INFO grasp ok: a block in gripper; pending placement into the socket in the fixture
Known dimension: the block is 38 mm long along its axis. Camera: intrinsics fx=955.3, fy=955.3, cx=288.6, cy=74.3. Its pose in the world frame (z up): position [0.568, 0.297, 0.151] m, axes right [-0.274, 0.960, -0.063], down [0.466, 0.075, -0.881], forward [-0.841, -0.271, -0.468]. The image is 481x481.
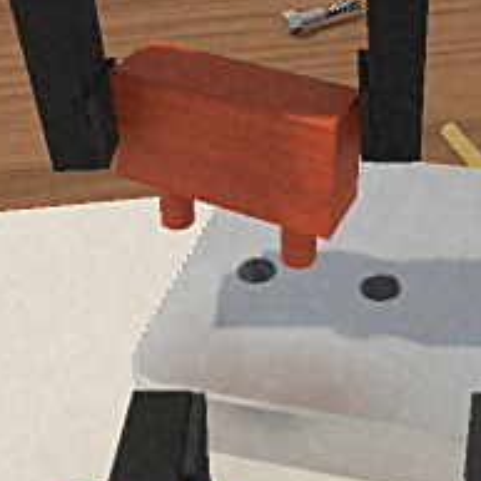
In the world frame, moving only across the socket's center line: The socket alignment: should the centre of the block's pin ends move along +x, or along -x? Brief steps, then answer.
Move right ≈ 16.2 mm, along [-0.34, 0.94, 0.00]
Move to the far side ≈ 3.4 mm, along [-0.94, -0.34, 0.00]
x: 16.2 × -0.34 + 3.4 × -0.94 = -8.7 mm
=> -x
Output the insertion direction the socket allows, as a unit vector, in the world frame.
[0.00, 0.00, -1.00]
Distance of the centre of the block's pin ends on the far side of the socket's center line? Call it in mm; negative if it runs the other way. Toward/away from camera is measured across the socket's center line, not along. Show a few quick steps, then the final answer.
Bottom at (236, 239), socket at (317, 278)
Gap along the axis ≈ 14.8 mm
Pushed straight in, it lands at (242, 295)
Its miss has a component of 10.6 px to the near side
Scale that way ≈ 3.11 px/mm
Offset = 10.6 / 3.11 = 3.4 mm
=> -3.4
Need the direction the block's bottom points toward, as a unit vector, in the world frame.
[-0.01, -0.09, -1.00]
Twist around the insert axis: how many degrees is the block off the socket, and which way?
8°, clockwise
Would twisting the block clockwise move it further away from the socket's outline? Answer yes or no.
Yes
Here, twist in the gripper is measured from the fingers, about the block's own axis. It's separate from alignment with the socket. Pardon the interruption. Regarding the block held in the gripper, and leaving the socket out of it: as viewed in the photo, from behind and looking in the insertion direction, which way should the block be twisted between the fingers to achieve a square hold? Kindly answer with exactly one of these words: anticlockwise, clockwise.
anticlockwise
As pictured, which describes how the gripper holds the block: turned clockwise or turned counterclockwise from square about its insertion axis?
It's held turned clockwise from square.
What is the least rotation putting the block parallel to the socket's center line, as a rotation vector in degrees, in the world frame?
[5, 0, 0]
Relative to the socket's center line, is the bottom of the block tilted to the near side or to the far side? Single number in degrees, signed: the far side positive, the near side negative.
+2
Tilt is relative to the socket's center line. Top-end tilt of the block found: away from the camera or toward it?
The top end is tilted 2° toward the camera.
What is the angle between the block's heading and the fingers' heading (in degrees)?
5 deg
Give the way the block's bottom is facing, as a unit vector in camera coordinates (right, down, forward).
[-0.02, 0.87, 0.50]
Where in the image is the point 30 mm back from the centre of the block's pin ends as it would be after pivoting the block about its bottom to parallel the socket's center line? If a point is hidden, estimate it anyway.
(222, 113)
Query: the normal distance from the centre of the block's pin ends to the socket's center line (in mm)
16.6 mm
